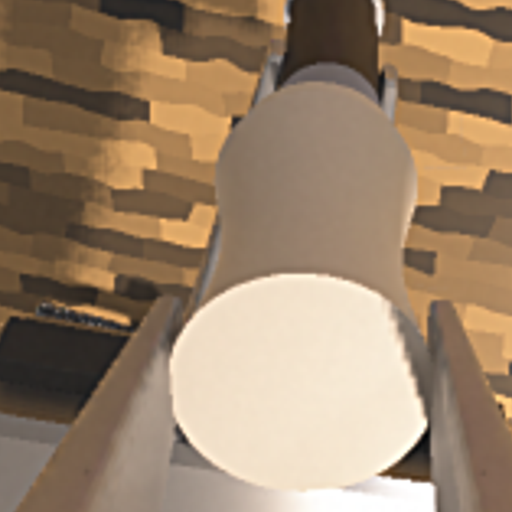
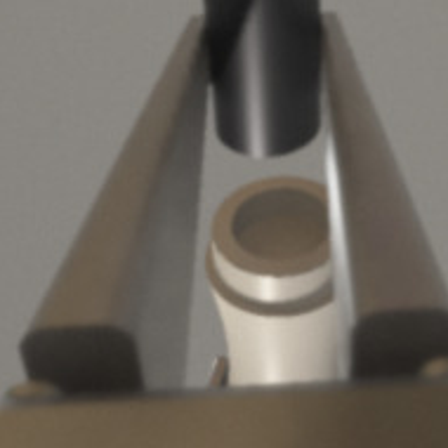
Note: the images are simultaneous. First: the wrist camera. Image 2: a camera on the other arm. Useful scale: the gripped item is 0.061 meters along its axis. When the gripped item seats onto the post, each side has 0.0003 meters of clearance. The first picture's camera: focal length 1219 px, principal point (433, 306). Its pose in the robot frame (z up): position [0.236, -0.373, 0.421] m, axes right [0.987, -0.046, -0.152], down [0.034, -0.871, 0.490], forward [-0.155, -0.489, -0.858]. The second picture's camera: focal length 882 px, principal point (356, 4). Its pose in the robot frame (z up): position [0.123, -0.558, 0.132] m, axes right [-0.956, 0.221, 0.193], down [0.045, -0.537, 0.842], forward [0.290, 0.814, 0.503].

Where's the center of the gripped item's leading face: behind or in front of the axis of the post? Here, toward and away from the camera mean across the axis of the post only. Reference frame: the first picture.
in front
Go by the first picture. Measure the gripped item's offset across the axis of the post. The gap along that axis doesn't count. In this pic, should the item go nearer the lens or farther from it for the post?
Farther
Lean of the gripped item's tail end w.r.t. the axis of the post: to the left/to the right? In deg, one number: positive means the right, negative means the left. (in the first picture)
0
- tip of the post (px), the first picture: (328, 113)
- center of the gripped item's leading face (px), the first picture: (318, 162)
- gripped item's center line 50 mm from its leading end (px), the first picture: (306, 338)
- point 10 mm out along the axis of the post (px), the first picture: (326, 136)
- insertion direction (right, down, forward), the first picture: [-0.05, -0.53, 0.85]
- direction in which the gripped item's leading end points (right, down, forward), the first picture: [-0.05, -0.53, 0.85]
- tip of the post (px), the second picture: (268, 122)
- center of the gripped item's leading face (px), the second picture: (281, 222)
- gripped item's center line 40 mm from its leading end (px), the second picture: (287, 358)
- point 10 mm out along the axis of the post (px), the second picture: (270, 166)
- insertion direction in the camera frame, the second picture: [0.01, -0.86, -0.51]
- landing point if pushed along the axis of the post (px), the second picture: (277, 112)
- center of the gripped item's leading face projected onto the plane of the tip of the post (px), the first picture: (322, 97)
